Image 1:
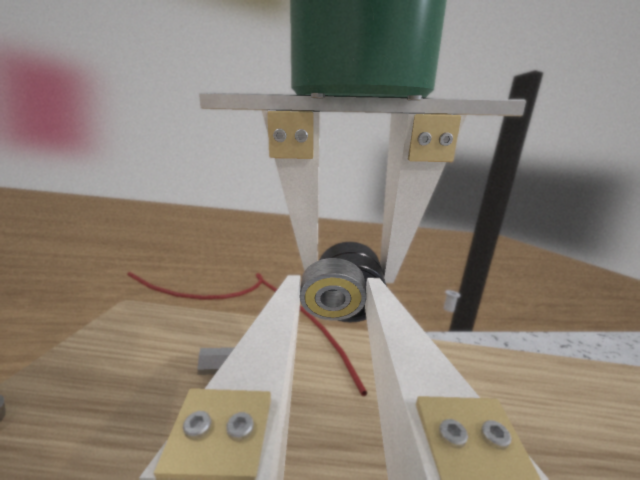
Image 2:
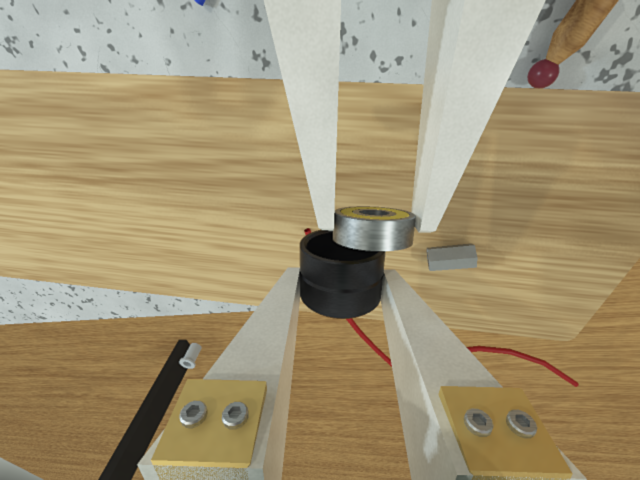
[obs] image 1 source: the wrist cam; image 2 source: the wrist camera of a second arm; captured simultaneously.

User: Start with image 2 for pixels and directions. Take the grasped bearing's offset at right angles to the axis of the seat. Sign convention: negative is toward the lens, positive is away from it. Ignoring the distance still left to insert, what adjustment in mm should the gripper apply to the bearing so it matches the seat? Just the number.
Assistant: 10.7

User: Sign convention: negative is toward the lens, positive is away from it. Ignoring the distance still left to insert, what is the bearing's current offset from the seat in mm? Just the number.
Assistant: -10.7

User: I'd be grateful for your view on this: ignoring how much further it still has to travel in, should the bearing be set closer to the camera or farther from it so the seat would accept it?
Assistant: farther

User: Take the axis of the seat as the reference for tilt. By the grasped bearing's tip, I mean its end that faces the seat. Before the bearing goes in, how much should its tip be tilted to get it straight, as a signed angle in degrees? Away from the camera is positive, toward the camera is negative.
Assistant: +8.6°

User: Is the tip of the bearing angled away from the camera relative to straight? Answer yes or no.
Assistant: no

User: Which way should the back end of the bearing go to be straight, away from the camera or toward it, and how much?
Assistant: Toward the camera, 8.6 degrees.

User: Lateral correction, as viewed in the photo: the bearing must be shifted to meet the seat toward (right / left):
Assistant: Left
